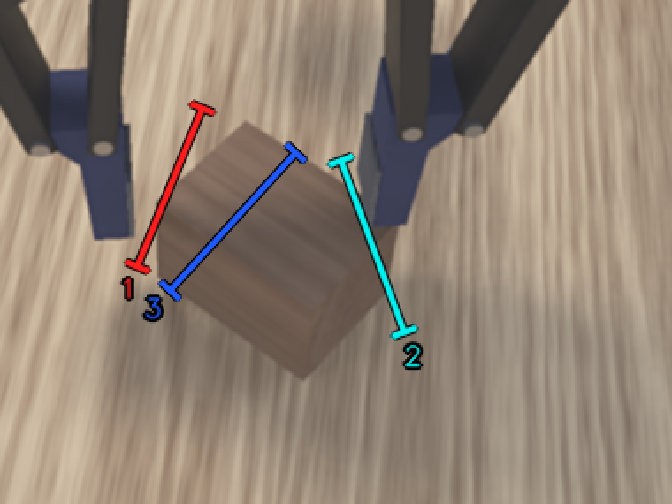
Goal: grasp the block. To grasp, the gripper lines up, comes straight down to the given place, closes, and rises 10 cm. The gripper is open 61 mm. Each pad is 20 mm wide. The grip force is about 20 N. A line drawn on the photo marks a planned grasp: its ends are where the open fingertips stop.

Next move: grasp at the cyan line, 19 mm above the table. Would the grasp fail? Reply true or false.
true
